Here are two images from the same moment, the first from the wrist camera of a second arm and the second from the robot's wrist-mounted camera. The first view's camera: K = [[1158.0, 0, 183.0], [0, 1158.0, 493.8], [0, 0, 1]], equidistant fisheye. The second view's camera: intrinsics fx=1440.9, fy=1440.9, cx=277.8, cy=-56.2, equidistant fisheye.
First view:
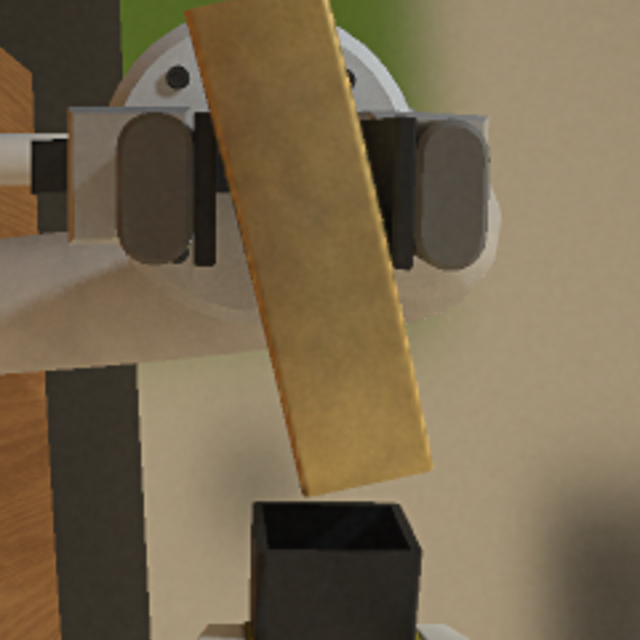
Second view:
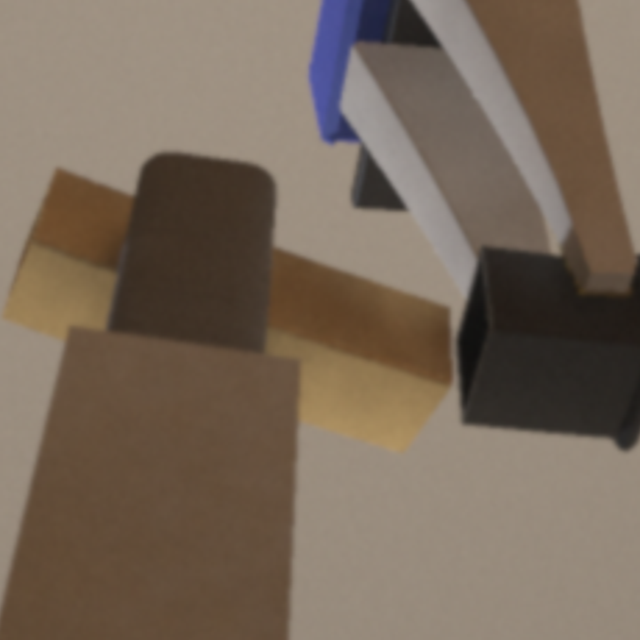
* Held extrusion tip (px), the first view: [364, 464]
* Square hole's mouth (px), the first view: [333, 526]
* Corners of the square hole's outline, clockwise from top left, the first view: [262, 504], [390, 505], [411, 550], [268, 549]
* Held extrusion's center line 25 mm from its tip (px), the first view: [317, 255]
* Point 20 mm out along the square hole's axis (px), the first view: [340, 351]
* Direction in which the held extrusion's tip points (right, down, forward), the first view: [0.24, 0.93, 0.29]
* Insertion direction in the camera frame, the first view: [0.00, 0.95, 0.30]
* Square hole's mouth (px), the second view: [472, 334]
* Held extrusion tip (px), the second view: [426, 379]
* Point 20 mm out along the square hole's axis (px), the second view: [322, 316]
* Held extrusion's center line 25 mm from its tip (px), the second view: [247, 320]
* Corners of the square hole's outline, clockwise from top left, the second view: [480, 253], [490, 327], [463, 416], [456, 340]
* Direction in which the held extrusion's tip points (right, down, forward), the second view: [0.92, 0.36, 0.13]
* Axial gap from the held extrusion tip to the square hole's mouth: 5.6 mm
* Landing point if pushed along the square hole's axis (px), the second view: [468, 384]
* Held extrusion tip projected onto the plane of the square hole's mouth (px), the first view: [362, 510]

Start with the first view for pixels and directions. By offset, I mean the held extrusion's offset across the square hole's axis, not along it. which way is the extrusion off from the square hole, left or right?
right

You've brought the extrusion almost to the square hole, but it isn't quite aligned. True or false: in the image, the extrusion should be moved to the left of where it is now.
True

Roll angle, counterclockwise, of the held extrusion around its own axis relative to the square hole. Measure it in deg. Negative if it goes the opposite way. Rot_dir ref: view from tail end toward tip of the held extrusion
-4

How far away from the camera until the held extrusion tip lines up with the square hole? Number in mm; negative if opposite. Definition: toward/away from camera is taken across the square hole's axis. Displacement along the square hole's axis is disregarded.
-6.0

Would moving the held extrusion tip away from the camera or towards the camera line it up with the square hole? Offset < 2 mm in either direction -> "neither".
Towards

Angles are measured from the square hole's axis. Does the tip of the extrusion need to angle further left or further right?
Further left

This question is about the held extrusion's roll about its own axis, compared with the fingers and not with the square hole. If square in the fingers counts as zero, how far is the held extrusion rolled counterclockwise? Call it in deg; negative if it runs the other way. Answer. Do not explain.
-4
